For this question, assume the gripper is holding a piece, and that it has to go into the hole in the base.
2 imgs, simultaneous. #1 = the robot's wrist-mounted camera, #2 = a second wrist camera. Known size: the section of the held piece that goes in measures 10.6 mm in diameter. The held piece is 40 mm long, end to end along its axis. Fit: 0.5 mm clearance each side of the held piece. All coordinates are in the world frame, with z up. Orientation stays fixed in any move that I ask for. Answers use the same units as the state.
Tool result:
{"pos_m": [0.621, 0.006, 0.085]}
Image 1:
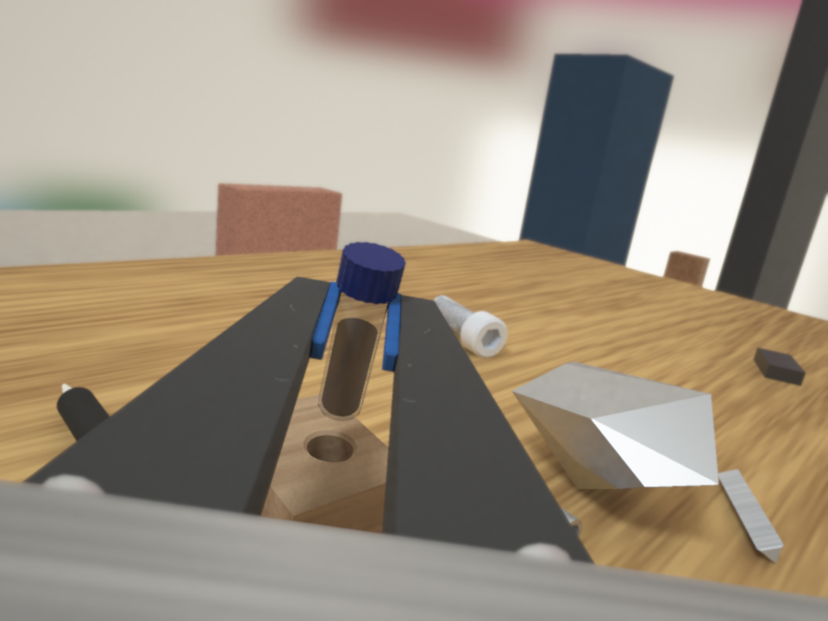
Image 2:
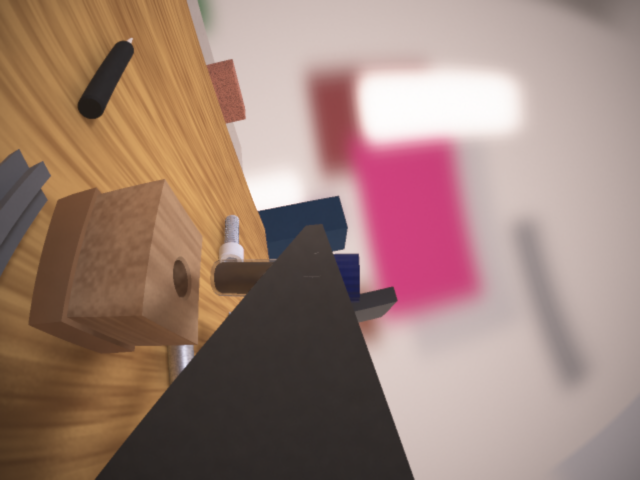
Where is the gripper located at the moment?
[0.621, 0.006, 0.085]
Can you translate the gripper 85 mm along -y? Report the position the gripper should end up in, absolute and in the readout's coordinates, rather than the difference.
[0.621, -0.079, 0.085]
